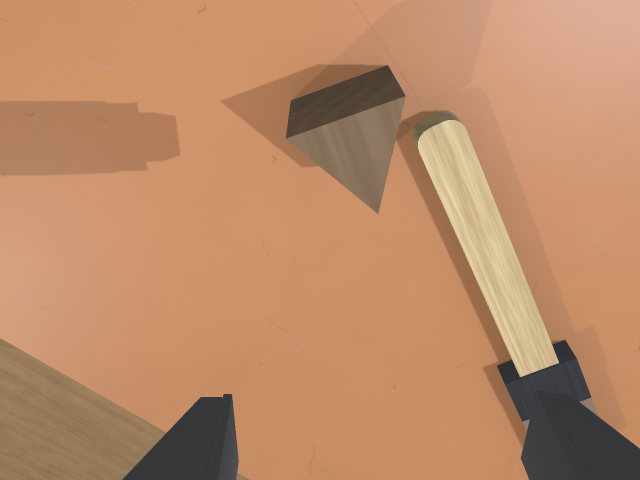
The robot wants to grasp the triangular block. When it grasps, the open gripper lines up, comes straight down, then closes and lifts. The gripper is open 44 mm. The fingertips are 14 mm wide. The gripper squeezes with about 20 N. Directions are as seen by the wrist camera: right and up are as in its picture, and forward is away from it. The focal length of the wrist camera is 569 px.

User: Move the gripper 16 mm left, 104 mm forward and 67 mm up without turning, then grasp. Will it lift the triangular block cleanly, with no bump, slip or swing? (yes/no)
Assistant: no

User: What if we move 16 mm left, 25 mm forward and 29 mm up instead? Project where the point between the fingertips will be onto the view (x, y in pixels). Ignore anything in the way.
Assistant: (286, 236)

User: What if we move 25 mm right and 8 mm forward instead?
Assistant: (531, 411)

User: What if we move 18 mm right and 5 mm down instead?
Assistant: (500, 457)

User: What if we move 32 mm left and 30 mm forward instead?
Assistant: (210, 377)

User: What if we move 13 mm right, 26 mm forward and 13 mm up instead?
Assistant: (434, 318)
